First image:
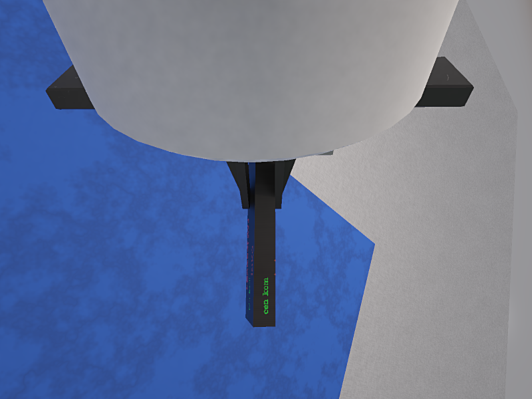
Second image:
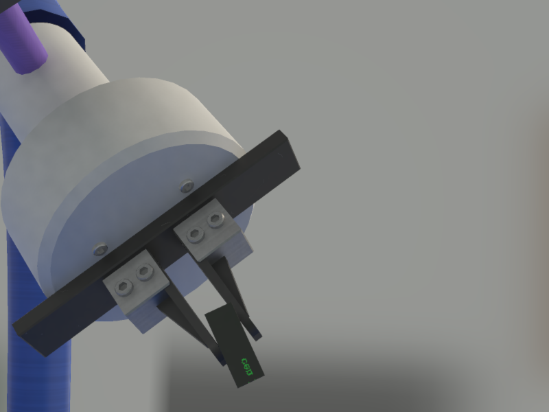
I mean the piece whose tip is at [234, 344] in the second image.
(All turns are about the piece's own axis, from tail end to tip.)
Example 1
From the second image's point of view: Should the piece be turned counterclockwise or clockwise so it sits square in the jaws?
Counterclockwise
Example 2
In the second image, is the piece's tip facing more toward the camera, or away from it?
Toward
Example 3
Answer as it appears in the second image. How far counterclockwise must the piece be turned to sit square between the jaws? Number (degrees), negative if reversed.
12
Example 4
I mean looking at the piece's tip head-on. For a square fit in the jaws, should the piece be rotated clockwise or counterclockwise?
Counterclockwise
